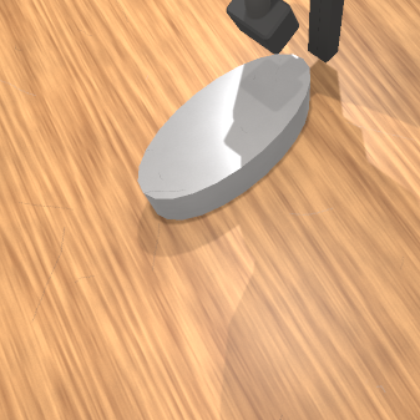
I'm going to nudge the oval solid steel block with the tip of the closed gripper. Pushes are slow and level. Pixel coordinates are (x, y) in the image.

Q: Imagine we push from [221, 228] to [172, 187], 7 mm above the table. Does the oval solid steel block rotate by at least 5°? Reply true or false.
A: true
